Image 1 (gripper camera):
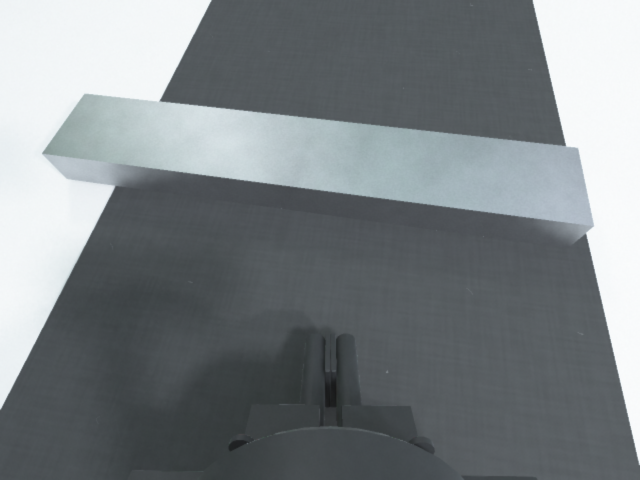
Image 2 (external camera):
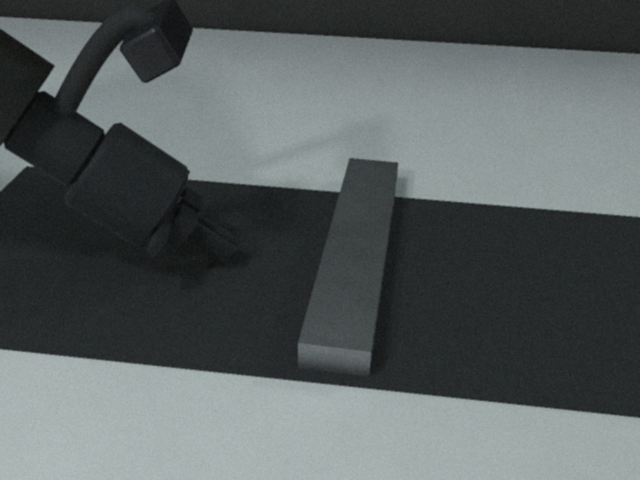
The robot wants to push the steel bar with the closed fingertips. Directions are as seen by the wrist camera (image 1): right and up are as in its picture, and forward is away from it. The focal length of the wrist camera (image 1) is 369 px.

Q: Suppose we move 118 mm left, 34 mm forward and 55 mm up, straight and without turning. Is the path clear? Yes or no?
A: Yes

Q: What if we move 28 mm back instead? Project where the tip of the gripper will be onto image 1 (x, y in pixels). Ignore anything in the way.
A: (333, 382)
